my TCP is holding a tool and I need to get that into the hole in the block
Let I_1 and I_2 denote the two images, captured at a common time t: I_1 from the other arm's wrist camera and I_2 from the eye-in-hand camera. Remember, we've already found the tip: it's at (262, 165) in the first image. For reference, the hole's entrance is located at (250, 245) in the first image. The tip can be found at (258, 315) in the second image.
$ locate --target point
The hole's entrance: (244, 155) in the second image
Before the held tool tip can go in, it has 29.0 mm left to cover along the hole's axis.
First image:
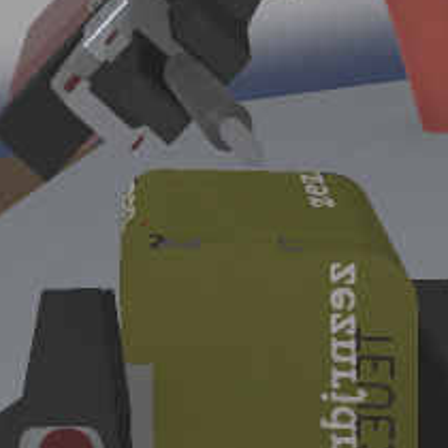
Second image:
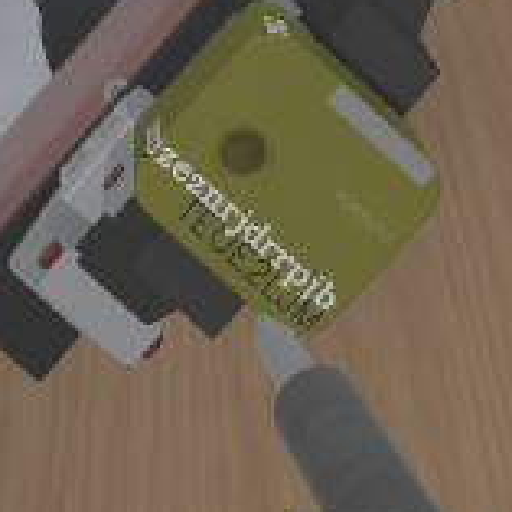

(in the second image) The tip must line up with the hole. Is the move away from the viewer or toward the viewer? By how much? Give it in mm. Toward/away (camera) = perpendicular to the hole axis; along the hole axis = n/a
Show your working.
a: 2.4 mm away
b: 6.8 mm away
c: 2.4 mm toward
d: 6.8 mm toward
The second image: tip at (258, 315), hole at (244, 155)
The first image: tip at (262, 165), hole at (250, 245)
Let g be the gap along the axis, d the offset away from the second image's camera, and s the offset to the right in the second image
s ≈ -2.0 mm
In the second image it looks 16.5 mm out along the axis: 0.35 g + 0.94 d + 0.01 s = 16.5
In the first image it looks 10.2 mm out along the axis: 0.51 g - 0.78 d - 0.35 s = 10.2
Solving: g = 29.0 mm, d = 6.8 mm
Answer: d
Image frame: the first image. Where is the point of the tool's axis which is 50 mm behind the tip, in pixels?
(191, 82)
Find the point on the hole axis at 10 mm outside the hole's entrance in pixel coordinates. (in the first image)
(239, 202)
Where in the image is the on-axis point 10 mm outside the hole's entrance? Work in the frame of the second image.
(250, 185)
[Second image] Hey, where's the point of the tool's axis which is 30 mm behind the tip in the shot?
(353, 470)
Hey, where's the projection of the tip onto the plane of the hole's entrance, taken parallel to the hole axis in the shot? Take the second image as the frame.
(239, 209)
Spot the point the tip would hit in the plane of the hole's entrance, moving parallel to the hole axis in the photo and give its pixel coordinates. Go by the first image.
(298, 281)
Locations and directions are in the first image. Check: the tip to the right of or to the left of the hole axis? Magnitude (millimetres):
right, 4.4 mm
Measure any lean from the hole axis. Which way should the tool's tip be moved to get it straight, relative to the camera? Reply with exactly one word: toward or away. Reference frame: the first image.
away
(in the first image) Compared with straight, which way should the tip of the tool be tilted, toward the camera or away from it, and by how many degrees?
Away from the camera, 6°
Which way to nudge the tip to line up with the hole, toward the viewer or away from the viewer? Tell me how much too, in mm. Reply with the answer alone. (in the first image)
toward, 5.5 mm
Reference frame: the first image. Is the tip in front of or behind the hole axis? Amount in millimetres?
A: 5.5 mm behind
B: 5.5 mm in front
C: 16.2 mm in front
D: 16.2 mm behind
A
